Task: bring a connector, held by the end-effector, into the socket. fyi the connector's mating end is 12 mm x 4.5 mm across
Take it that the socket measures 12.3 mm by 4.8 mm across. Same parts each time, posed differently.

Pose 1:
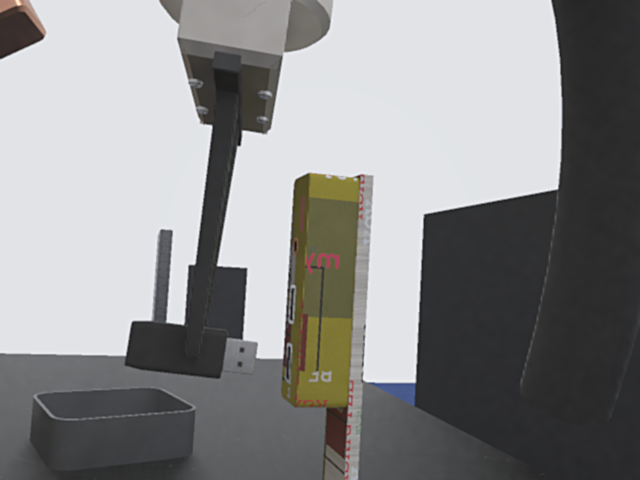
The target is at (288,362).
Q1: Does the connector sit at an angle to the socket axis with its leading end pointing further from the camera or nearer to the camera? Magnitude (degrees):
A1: nearer, 11°

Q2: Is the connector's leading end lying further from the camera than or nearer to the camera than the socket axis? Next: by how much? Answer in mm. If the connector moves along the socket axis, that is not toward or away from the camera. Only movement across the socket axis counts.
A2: further, 5.3 mm

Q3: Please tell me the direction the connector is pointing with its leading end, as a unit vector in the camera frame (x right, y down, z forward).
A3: [0.98, 0.14, 0.11]

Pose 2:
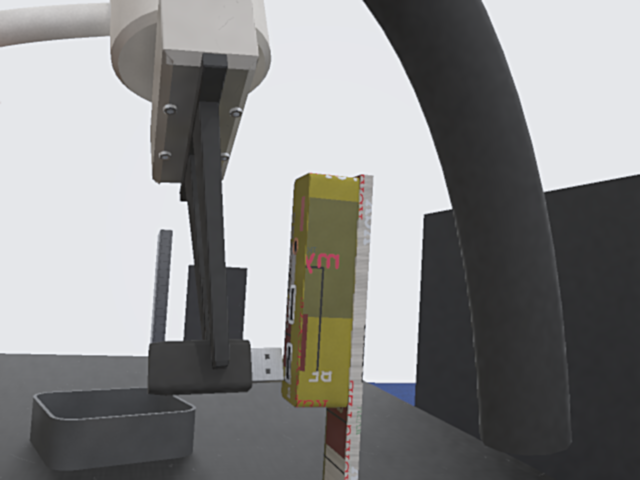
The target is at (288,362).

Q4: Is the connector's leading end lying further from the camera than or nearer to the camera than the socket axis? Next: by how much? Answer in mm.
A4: nearer, 5.2 mm

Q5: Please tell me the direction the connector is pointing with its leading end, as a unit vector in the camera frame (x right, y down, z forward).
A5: [0.95, 0.03, 0.31]

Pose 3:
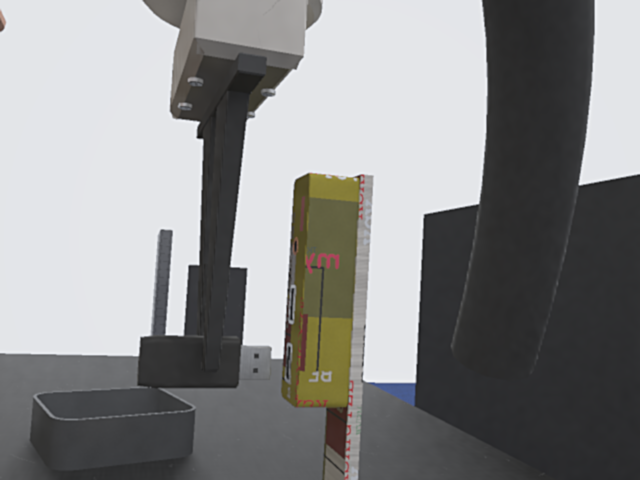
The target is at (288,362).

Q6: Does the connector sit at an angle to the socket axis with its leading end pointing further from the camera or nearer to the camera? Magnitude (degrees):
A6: 0°

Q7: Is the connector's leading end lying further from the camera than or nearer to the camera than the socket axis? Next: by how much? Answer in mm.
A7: 0.0 mm

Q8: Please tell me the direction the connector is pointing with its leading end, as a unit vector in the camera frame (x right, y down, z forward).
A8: [0.95, 0.07, 0.31]

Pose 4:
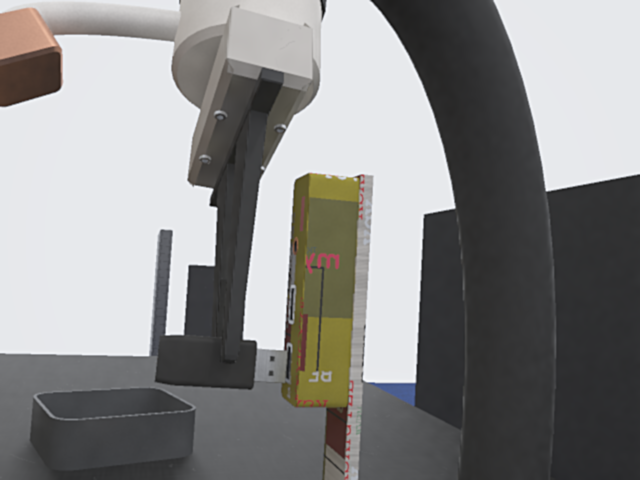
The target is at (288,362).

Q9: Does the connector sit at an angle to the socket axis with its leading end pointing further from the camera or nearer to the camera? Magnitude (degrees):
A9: nearer, 4°

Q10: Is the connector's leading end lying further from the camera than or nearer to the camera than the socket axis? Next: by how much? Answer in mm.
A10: further, 0.7 mm

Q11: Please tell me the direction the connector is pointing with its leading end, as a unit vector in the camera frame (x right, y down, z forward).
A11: [0.96, 0.11, 0.24]

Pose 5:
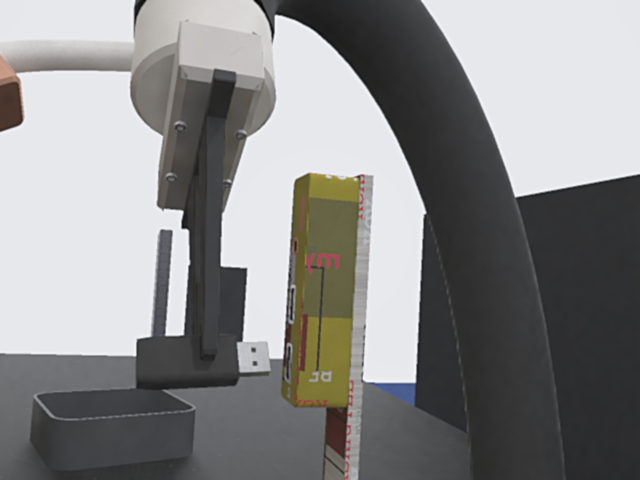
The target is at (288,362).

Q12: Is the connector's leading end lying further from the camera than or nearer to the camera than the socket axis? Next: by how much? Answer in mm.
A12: nearer, 1.1 mm

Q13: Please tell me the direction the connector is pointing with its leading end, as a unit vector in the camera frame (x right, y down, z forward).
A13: [0.95, 0.02, 0.31]

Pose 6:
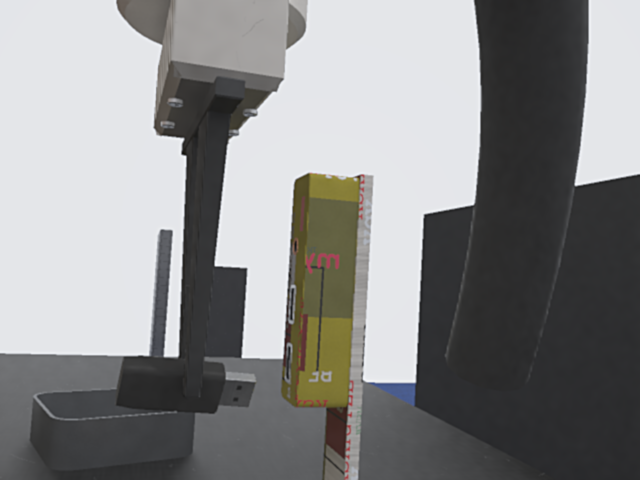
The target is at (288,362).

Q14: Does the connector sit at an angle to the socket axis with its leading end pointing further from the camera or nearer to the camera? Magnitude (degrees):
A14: further, 4°

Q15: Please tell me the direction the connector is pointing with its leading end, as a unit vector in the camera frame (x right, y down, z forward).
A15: [0.92, 0.16, 0.35]

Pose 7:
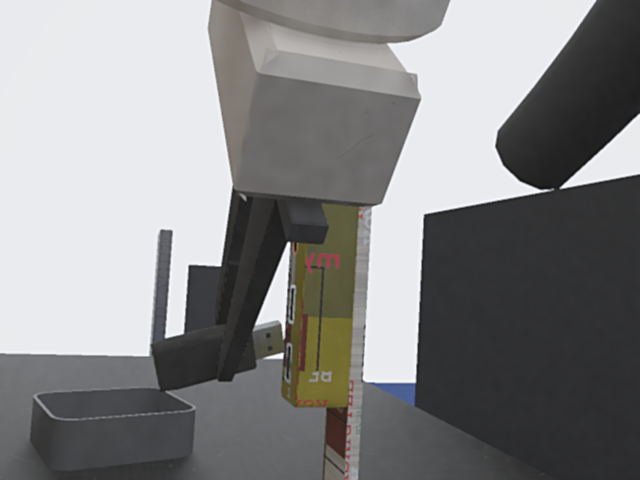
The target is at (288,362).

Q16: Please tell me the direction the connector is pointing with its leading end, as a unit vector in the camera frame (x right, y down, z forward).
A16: [0.93, -0.19, 0.32]

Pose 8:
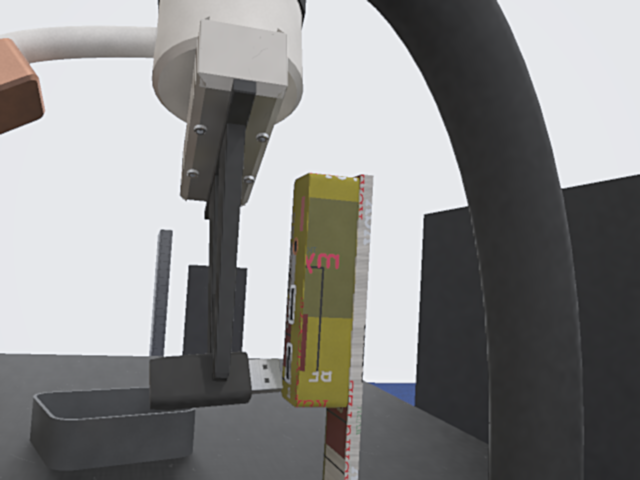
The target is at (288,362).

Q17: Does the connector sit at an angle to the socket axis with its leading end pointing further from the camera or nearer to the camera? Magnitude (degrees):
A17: nearer, 1°

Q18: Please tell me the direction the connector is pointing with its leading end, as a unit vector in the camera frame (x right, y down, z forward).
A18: [0.95, 0.00, 0.30]
